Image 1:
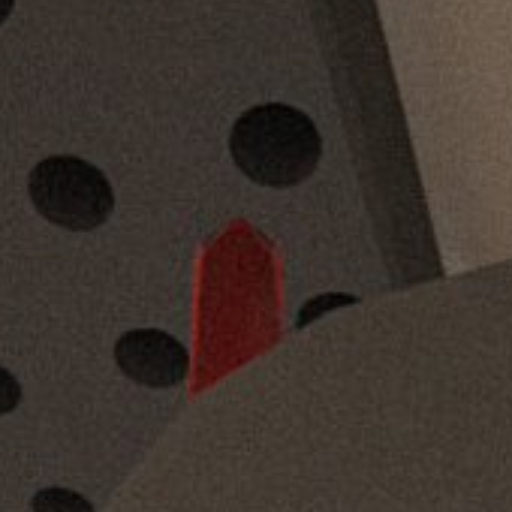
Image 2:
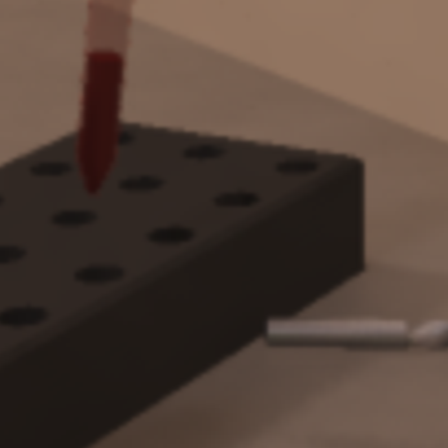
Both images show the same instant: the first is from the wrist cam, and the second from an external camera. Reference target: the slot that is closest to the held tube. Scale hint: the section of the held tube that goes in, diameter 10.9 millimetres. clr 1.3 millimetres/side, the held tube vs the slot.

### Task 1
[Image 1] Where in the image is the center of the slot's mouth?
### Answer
(275, 146)
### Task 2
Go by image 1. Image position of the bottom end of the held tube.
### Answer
(237, 225)
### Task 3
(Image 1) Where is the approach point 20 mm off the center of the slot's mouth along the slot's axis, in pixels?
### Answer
(256, 228)
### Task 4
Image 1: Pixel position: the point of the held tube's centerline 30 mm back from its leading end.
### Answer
(237, 359)
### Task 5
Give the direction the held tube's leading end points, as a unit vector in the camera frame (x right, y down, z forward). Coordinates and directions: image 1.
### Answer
[0.00, -0.71, 0.70]
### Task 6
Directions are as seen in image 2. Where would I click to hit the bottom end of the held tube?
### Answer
(92, 194)
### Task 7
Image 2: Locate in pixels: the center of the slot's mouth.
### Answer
(100, 274)
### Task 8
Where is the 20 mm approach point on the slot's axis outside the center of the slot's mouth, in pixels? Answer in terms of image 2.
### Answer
(94, 200)
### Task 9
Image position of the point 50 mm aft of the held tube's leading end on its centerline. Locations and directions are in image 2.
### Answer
(110, 6)
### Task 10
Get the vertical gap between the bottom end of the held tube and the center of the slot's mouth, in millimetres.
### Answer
21.0 mm
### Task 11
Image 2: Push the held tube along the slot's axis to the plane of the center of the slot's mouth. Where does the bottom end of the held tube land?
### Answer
(97, 270)
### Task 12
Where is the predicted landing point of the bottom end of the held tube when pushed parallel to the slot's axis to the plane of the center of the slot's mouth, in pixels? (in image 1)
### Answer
(259, 139)
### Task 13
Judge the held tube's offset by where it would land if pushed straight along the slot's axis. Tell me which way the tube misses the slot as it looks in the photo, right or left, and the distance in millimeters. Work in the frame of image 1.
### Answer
Left, 2.5 millimeters
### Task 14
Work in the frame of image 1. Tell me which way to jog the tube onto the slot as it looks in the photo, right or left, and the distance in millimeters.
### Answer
Right, 2.5 millimeters
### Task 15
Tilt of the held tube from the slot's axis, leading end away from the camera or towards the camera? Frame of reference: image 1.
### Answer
Away
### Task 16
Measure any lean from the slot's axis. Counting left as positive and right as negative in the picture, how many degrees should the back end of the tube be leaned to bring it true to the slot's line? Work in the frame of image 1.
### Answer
7.0°
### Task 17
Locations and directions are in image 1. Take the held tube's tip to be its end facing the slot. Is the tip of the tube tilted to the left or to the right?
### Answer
The tip is tilted to the left.
